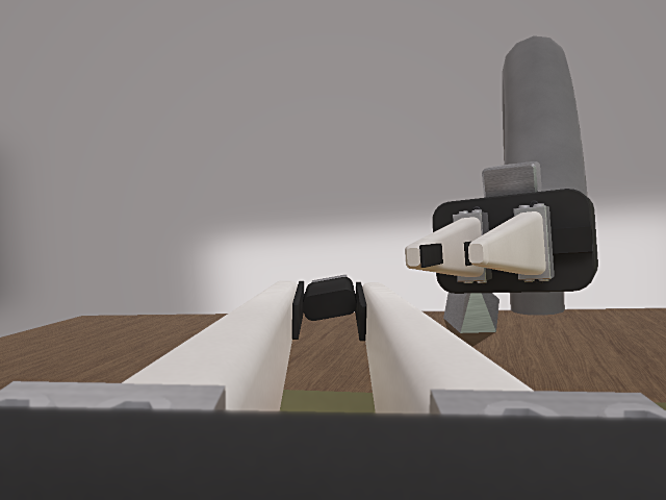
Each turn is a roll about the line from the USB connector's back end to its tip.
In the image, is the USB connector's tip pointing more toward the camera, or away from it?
away

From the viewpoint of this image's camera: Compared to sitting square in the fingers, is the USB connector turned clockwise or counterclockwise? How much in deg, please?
counterclockwise, 11 deg
